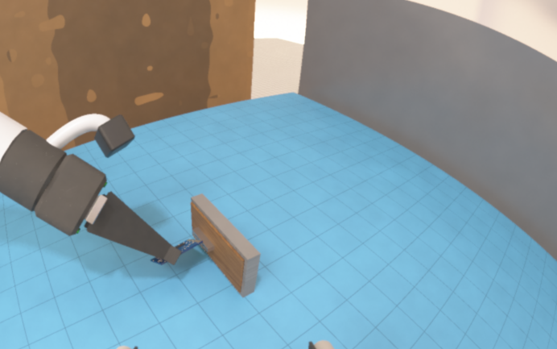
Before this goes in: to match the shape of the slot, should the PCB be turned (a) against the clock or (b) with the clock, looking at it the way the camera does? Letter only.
b

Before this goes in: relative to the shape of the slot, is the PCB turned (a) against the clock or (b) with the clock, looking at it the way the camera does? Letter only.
a

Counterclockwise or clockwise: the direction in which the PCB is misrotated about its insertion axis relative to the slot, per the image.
counterclockwise

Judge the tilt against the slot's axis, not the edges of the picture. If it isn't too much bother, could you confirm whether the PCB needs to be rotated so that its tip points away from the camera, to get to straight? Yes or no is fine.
No

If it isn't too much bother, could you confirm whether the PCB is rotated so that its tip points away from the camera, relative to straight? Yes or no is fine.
Yes

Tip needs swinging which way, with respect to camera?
Toward the camera.

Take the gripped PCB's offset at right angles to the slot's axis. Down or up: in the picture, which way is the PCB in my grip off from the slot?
up

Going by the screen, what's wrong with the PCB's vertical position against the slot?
It's high

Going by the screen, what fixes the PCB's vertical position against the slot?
Bring it lower

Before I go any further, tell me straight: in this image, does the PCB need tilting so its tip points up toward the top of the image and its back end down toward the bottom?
No
